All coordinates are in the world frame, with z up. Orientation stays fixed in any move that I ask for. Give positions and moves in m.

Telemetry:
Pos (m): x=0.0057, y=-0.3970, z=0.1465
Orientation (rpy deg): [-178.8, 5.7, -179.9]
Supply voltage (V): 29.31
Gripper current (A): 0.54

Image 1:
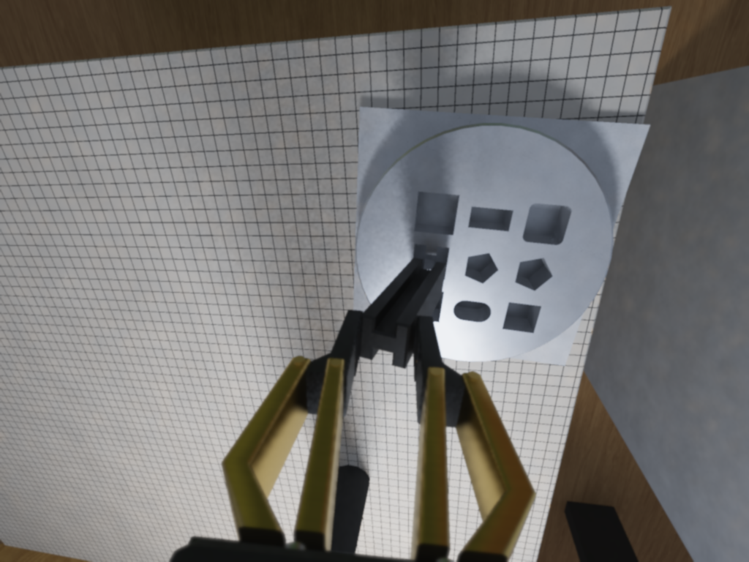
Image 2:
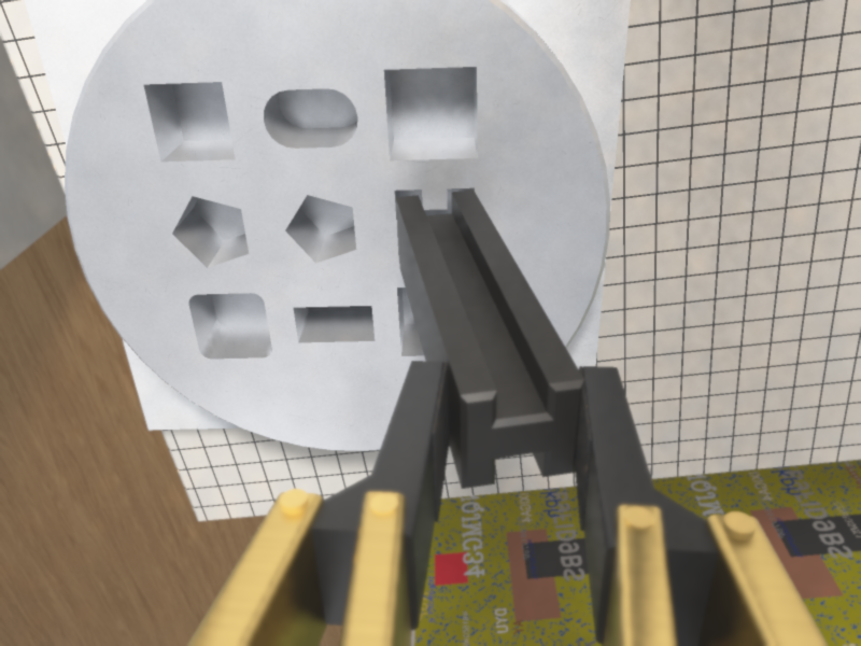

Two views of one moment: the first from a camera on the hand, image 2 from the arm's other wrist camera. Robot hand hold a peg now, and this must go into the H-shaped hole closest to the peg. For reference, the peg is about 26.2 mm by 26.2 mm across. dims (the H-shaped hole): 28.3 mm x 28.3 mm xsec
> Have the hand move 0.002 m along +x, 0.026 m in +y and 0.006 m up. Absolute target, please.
x=0.0077, y=-0.3710, z=0.1525
